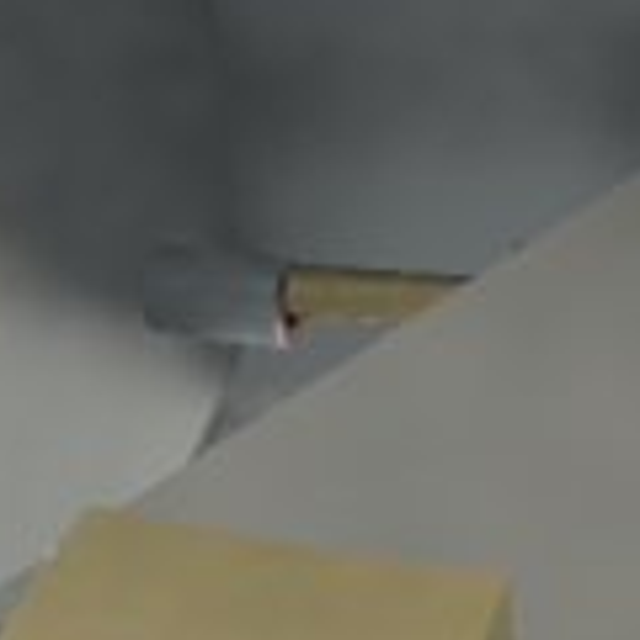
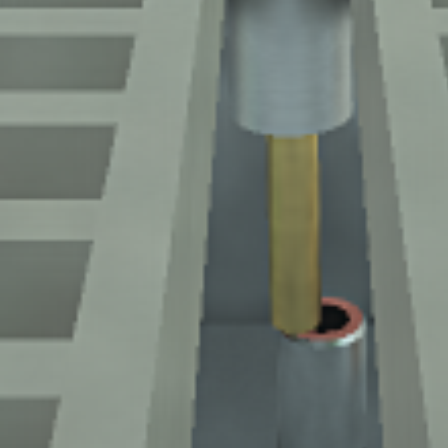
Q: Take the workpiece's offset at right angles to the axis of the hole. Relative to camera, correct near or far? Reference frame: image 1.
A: Far
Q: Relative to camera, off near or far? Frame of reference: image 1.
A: Near
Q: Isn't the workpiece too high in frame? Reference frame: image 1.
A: Yes
